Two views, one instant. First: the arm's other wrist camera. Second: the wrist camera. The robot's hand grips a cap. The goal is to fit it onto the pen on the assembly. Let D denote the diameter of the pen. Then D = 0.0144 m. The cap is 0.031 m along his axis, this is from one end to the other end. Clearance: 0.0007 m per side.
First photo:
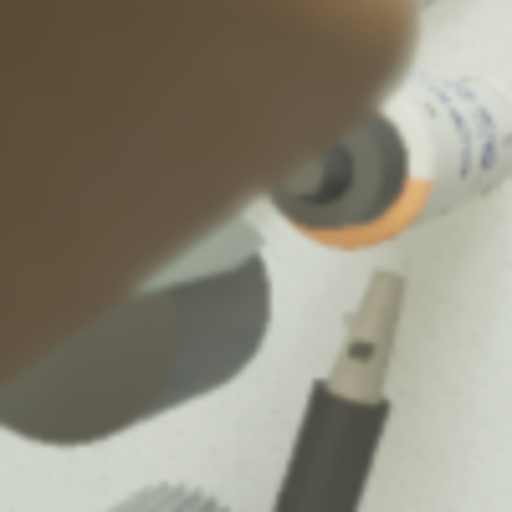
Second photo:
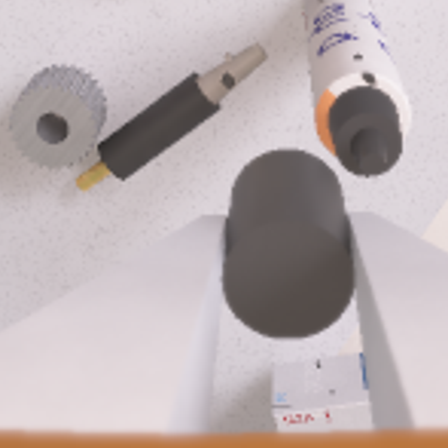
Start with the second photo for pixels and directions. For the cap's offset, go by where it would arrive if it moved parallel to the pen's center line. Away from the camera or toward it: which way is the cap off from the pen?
away
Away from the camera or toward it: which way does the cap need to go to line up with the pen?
toward
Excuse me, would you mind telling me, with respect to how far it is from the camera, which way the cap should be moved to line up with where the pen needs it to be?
Nearer the camera
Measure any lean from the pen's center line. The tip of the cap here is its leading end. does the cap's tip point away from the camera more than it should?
yes
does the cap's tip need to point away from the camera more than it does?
no
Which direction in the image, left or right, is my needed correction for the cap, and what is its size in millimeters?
Right, 16 mm
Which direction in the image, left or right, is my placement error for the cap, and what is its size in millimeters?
Left, 16 mm
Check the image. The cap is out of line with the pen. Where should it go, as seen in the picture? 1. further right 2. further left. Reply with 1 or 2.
1
